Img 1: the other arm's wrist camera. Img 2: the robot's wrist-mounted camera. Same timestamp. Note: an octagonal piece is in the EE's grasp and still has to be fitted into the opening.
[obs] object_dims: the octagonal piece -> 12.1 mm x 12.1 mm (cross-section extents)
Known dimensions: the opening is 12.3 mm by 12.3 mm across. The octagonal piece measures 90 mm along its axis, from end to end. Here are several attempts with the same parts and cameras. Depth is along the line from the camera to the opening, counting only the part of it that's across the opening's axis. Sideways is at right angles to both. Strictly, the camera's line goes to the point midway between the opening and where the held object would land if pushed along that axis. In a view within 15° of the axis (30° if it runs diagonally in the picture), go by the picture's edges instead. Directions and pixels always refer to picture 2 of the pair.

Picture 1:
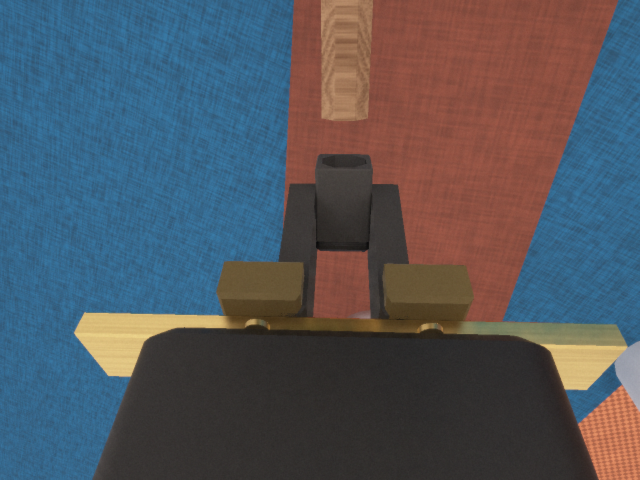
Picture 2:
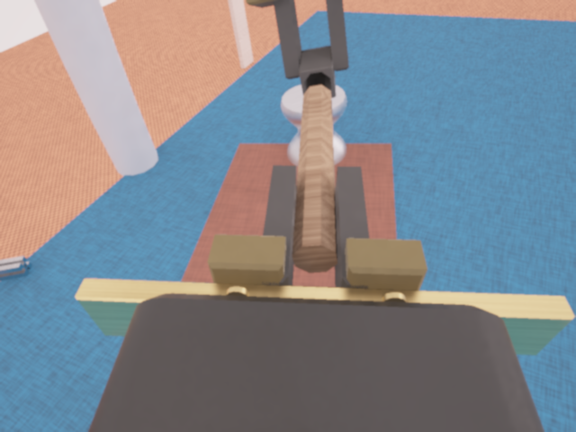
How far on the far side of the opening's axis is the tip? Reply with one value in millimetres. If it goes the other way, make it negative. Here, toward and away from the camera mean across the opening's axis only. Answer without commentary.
0.0
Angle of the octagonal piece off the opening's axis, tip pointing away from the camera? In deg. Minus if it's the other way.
0

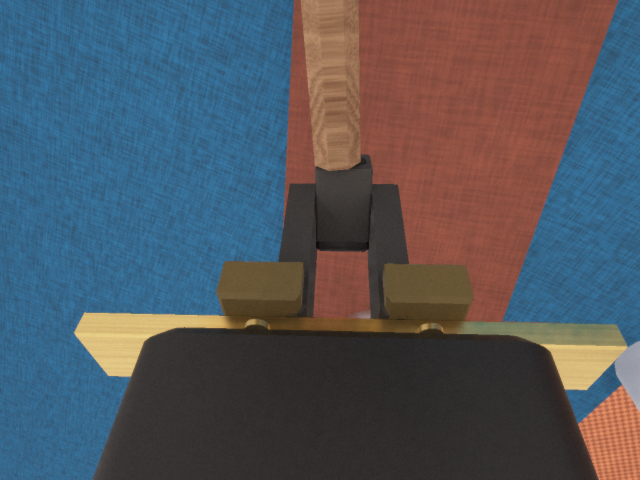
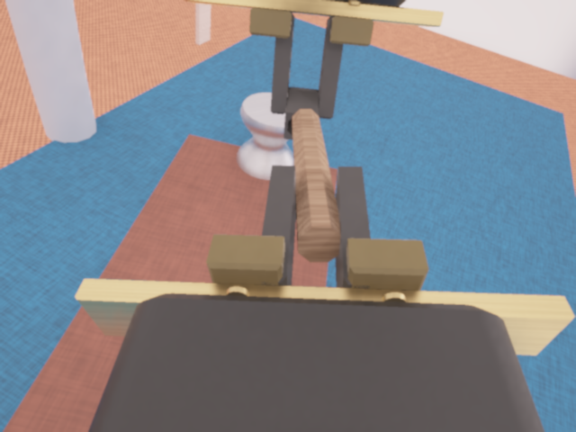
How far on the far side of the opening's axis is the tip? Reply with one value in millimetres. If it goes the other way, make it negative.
-4.3
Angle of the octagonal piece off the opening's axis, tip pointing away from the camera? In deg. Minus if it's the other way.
11

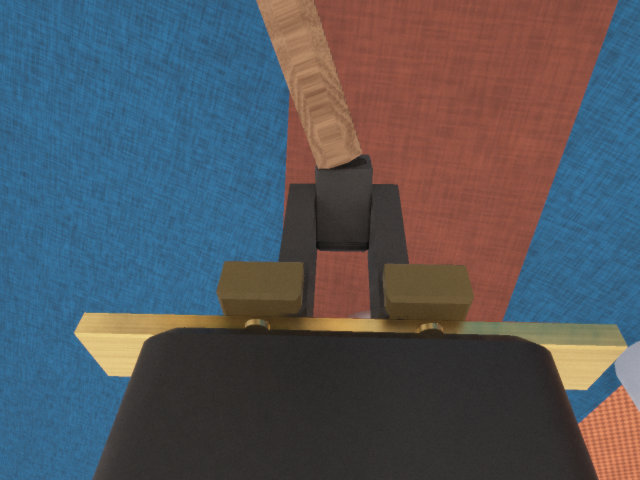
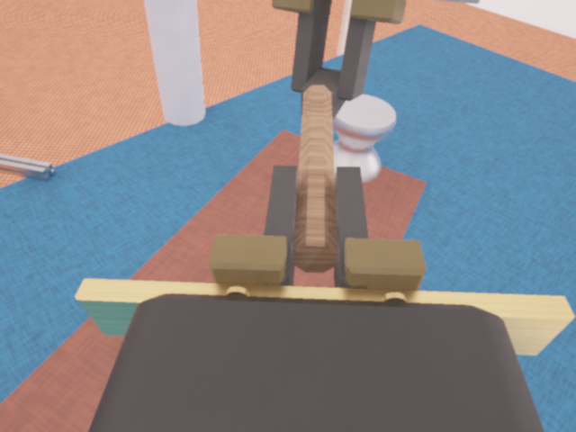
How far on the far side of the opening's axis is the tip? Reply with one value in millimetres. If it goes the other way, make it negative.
-5.4

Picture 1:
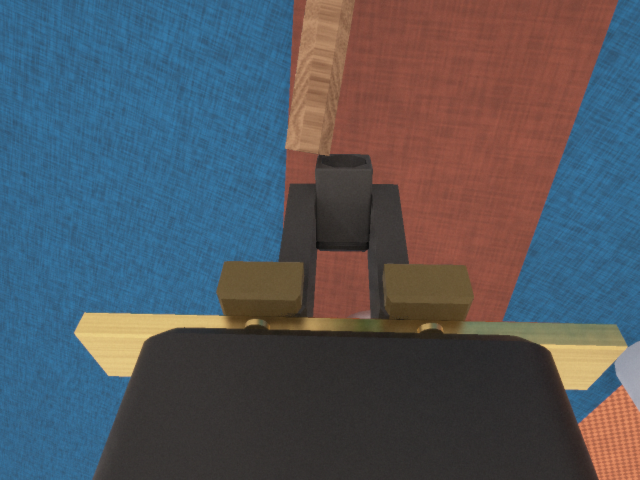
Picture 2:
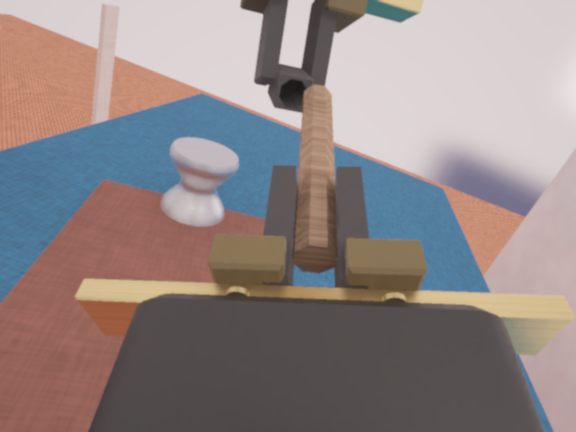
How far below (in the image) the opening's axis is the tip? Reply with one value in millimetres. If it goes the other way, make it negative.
1.4
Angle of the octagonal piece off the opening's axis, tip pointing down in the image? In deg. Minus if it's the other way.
-13

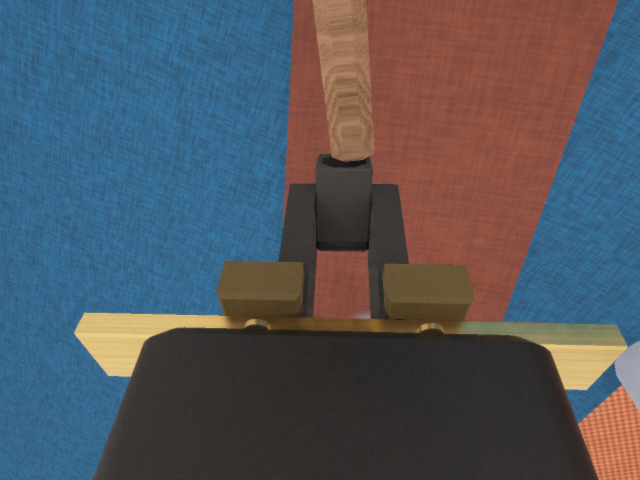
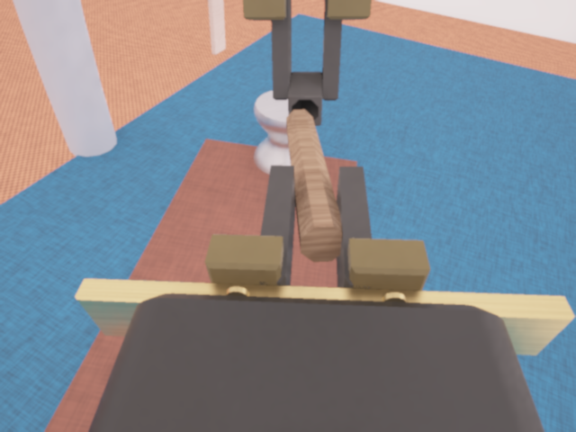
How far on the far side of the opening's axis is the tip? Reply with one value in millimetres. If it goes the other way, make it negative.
4.8
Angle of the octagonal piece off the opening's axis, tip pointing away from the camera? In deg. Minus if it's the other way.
11
